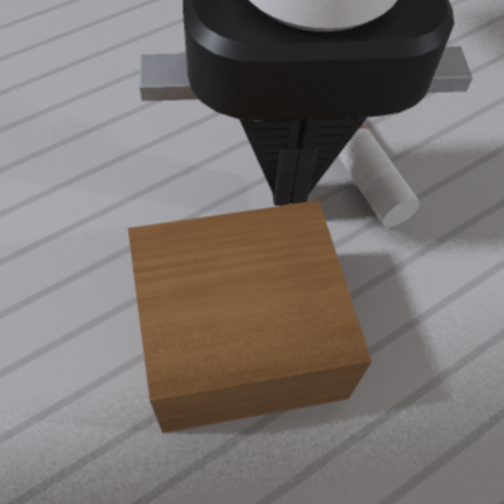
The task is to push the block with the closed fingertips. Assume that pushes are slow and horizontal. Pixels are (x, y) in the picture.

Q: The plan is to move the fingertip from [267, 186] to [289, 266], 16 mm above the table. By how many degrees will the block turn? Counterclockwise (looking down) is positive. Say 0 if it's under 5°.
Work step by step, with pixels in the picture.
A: In the picture, it goes mostly down.
The center of mass is at [241, 316].
The push's line passes right of the center of mass.
Pushing down, right of the center of mass, turns it clockwise.
Answer: -18
